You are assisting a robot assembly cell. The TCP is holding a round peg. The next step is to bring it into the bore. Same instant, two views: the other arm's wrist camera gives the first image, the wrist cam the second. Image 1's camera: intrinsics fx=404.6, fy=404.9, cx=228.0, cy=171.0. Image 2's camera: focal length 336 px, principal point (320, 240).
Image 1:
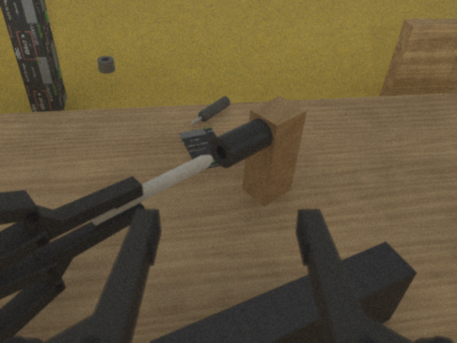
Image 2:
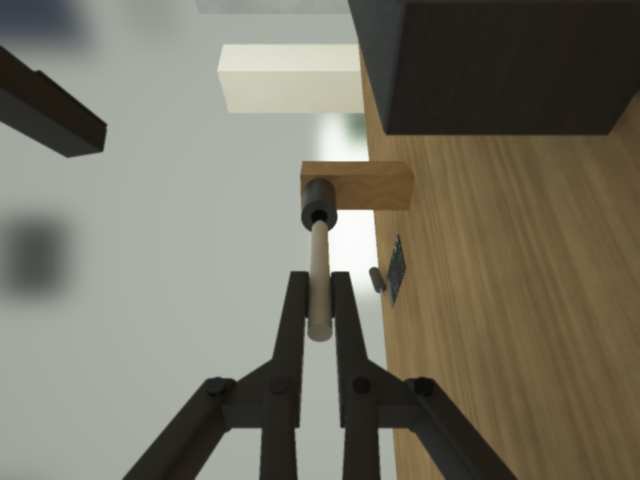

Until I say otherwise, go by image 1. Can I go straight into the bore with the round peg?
Yes. It's lined up and straight, so push it straight in.
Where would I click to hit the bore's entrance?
(221, 153)
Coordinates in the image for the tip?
(210, 158)
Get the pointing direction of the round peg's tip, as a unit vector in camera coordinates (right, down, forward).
[0.74, -0.40, 0.54]
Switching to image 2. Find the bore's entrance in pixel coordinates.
(319, 217)
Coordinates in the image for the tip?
(320, 224)
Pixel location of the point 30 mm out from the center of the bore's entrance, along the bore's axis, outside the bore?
(319, 246)
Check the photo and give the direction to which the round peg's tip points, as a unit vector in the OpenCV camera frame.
[0.00, -0.50, 0.87]
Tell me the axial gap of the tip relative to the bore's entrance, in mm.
8 mm
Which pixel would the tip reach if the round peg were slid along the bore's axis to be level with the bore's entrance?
(320, 217)
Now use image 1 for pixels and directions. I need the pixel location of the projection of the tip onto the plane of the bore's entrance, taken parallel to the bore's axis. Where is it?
(221, 153)
